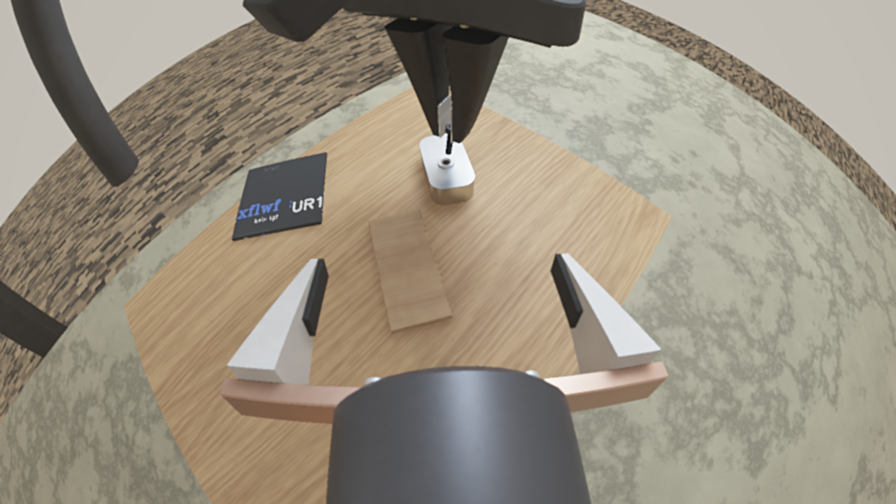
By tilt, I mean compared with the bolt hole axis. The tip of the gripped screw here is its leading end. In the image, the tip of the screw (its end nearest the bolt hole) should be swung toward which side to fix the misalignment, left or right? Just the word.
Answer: right
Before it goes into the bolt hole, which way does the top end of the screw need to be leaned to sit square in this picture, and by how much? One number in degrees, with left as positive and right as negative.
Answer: 6.3°
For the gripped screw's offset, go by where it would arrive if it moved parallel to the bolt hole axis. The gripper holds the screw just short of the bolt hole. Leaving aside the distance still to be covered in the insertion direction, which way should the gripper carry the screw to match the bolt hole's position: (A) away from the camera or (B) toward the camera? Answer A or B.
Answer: B
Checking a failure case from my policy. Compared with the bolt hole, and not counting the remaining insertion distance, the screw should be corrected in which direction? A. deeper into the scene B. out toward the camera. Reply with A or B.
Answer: B
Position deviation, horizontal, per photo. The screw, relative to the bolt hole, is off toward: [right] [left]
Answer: Right
